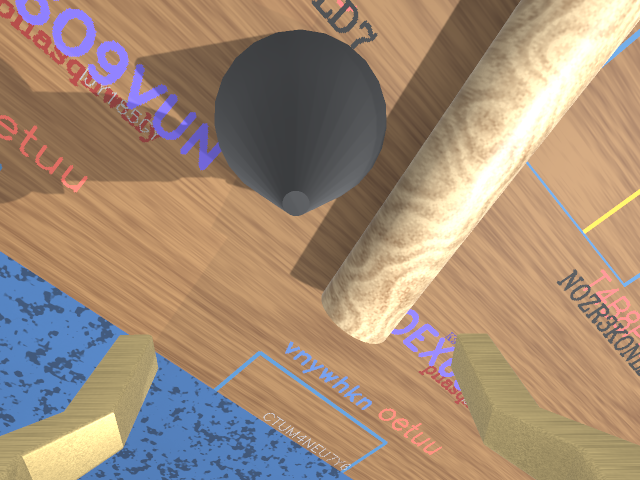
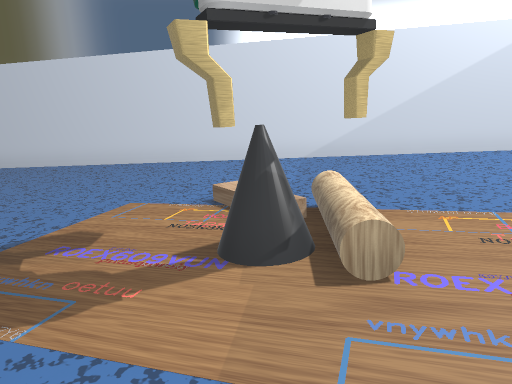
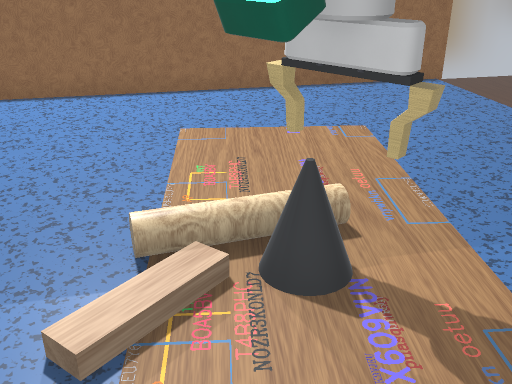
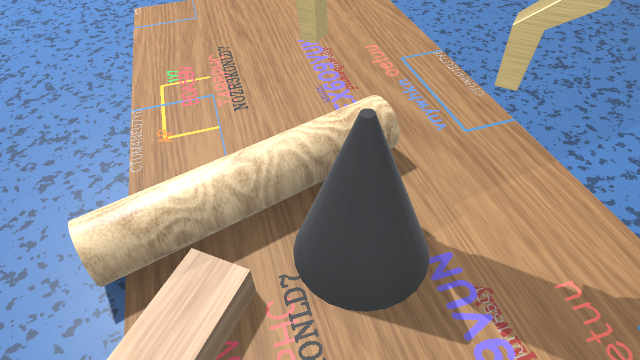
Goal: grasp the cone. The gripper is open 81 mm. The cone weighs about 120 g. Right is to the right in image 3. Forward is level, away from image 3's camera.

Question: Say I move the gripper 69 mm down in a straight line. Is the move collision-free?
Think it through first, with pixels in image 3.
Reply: Path of the gripper's tip: (342, 142) to (336, 224)
Height above the table: 90 mm to 21 mm
After 55 mm, a finger hits the rod at (285, 192).
Answer: No.
